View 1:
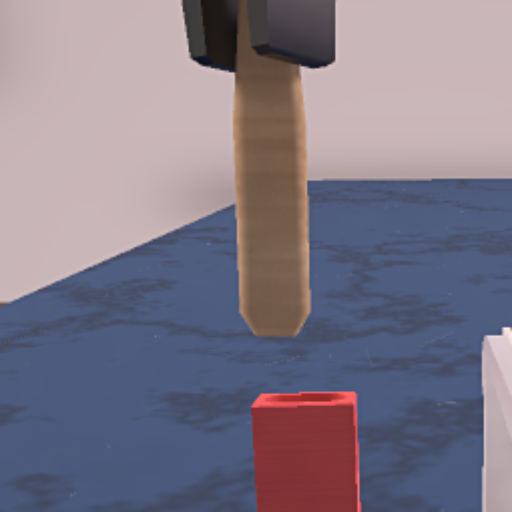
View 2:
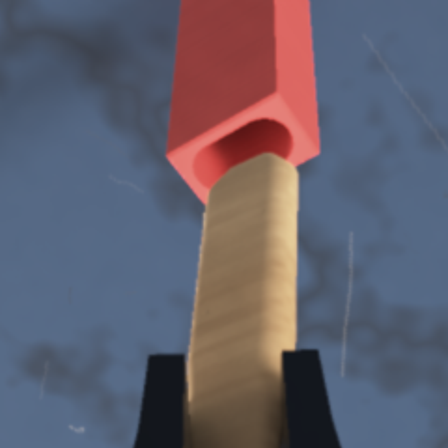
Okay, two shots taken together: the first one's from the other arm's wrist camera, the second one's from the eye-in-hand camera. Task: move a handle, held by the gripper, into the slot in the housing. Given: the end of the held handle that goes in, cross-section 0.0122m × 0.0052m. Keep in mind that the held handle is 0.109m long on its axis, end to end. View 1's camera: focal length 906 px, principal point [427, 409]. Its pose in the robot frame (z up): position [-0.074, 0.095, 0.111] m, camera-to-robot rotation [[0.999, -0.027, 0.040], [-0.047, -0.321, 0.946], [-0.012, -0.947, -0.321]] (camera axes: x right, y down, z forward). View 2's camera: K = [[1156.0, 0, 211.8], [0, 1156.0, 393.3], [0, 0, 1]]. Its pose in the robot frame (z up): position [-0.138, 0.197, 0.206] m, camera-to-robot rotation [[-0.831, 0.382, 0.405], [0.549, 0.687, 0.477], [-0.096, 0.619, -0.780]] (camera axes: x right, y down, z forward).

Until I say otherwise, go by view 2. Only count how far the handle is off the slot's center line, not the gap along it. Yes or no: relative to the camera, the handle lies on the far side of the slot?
No

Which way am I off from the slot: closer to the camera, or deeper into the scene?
Closer to the camera.

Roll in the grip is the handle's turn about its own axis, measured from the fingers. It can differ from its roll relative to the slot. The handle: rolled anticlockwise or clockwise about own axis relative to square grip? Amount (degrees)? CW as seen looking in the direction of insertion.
27.6° anticlockwise

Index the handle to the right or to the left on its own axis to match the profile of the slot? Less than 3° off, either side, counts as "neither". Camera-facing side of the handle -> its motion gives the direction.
Left

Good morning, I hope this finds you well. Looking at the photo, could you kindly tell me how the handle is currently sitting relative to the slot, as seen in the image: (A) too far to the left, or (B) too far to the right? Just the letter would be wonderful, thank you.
B

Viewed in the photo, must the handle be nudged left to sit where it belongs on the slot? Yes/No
Yes

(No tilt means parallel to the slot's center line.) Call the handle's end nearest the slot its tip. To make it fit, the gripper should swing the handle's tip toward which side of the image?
Left

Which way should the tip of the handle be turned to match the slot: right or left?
Left
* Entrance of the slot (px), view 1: [305, 397]
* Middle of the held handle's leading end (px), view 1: [275, 334]
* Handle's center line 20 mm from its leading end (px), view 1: [272, 218]
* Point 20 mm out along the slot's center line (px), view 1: [300, 287]
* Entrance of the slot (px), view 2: [242, 155]
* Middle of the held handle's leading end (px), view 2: [252, 170]
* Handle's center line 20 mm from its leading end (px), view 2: [246, 266]
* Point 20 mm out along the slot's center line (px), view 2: [241, 243]
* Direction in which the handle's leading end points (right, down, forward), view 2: [0.06, -0.69, 0.72]
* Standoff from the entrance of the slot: 12.1 mm
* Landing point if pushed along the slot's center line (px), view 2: [253, 119]
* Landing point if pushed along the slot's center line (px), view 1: [279, 402]
